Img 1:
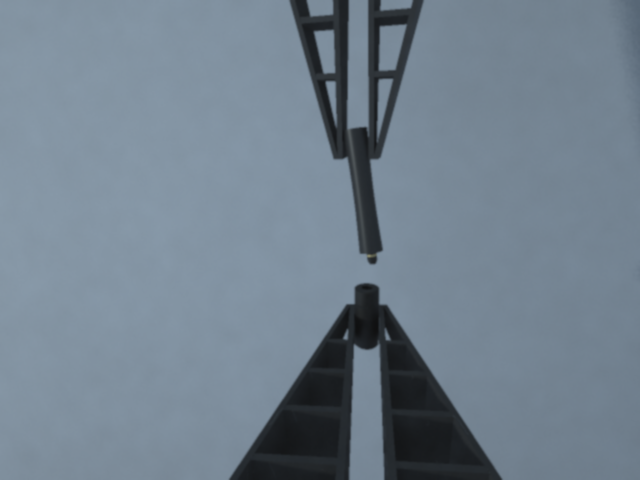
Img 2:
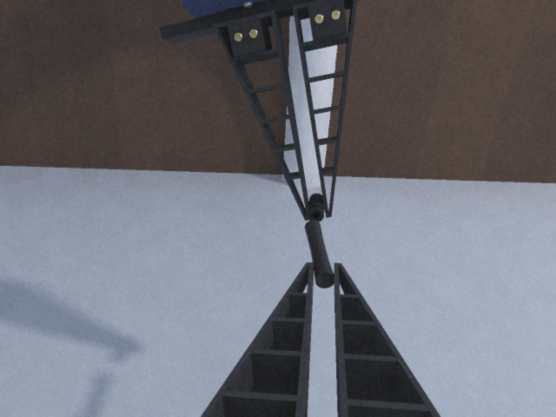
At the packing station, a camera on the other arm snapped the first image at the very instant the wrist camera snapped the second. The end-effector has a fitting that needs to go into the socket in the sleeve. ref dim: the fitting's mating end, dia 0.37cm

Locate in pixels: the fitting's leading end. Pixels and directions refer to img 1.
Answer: [372, 263]
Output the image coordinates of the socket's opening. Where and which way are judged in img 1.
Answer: [366, 287]
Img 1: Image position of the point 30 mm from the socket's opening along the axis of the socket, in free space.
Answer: [367, 208]
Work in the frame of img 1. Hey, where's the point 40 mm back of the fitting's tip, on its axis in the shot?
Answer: [358, 153]
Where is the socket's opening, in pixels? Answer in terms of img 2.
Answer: [315, 215]
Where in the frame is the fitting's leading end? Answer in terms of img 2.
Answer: [311, 222]
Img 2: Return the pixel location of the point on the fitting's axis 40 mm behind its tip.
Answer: [322, 268]
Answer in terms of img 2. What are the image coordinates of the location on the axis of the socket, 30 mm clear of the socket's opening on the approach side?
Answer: [314, 240]
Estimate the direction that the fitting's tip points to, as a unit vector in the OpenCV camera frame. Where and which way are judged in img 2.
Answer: [-0.04, -0.49, 0.87]
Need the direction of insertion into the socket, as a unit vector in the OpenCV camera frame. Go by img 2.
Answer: [0.12, -0.40, 0.91]
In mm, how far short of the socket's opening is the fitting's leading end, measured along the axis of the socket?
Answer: 9 mm
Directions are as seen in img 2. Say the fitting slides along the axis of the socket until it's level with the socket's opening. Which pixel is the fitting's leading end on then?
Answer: [312, 215]
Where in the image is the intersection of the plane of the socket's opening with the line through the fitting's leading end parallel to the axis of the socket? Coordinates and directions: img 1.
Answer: [372, 287]
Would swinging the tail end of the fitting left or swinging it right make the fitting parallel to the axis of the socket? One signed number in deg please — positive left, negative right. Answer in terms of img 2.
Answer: 9
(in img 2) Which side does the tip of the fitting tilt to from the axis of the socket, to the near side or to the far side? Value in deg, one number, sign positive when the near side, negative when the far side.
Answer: 6
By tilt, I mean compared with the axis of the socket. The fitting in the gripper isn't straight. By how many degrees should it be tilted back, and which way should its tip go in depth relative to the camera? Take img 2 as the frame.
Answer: 6°, tip away from the camera
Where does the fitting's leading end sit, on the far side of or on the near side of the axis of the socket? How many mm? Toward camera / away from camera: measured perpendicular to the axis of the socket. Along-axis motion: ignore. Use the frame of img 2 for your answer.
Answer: 0 mm
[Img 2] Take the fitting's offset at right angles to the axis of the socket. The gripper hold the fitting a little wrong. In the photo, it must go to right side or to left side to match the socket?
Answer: Right side
